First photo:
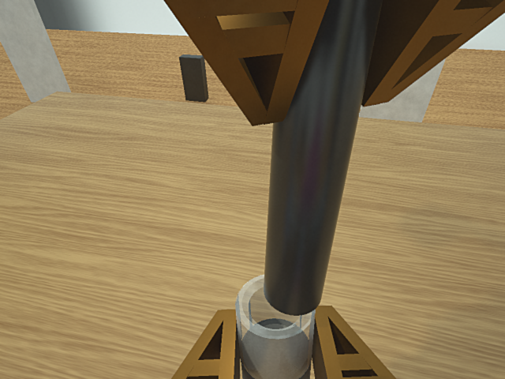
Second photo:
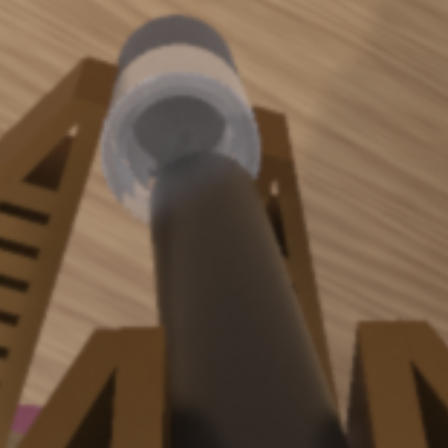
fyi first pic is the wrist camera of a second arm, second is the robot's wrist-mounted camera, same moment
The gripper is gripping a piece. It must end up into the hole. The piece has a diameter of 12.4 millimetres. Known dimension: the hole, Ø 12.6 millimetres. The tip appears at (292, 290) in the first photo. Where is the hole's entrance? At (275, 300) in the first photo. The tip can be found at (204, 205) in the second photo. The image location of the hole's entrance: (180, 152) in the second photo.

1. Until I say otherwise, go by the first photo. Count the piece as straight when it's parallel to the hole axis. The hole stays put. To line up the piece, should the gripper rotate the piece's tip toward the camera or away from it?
Rotate the tip 2.6° toward the camera.
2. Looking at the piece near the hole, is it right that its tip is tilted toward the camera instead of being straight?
No
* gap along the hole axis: 6.7 mm
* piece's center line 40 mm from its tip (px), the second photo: (252, 425)
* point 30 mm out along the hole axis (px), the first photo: (273, 187)
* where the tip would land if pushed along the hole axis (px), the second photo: (201, 186)
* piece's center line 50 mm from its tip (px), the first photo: (326, 22)
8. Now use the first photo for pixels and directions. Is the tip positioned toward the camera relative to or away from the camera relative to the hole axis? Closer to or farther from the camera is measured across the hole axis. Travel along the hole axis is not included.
toward
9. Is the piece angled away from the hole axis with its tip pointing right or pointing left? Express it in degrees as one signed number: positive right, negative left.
-4.0
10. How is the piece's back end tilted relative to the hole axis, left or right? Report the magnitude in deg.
right, 4.0°
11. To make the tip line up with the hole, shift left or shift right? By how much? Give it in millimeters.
left, 3.8 mm
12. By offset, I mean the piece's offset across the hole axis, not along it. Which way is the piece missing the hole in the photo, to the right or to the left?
It's missing it to the right.
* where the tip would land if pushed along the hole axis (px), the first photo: (291, 311)
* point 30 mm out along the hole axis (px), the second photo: (187, 249)
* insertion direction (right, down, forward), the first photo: [0.04, 0.89, 0.45]
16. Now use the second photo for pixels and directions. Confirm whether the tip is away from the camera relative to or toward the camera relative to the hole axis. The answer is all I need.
away
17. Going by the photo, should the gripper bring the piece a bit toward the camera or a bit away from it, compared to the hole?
A bit toward the camera, 4.3 mm.
